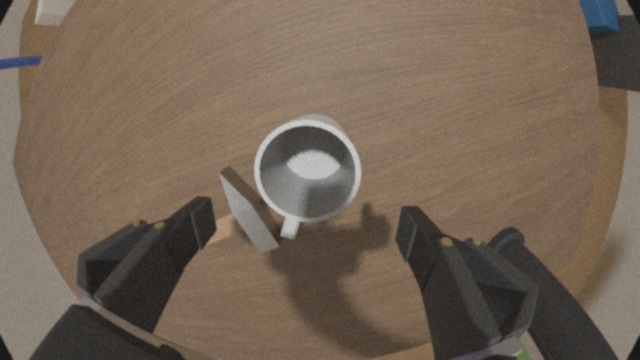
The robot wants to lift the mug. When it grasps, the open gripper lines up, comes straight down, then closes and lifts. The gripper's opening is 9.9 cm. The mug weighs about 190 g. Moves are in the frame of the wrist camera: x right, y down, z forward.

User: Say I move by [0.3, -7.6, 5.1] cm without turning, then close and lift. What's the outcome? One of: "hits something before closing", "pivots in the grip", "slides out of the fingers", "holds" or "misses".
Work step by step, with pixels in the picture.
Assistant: Open fingertips: [249, 107] and [376, 110]
Their height above the table: 5.3 cm
Way in: clear.
The fingers overlap it by 3.3 cm from their tips.
They meet a corner or a slope.
That's too steep for friction to hold.
Answer: slides out of the fingers
